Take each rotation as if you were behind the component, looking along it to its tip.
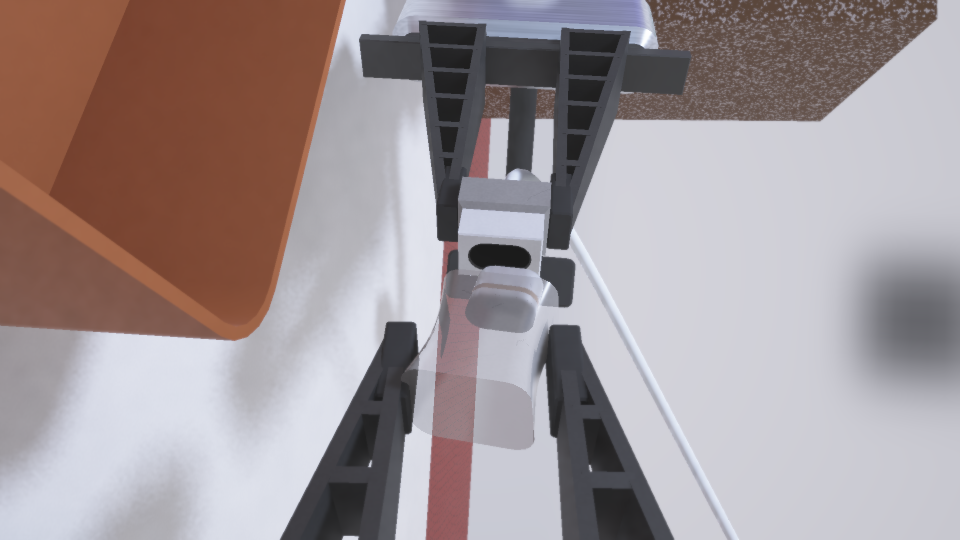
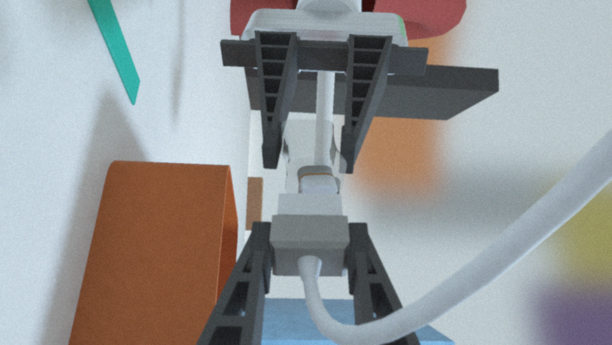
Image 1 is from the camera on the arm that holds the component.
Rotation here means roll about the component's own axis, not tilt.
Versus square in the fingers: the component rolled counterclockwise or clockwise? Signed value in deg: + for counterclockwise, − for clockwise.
6
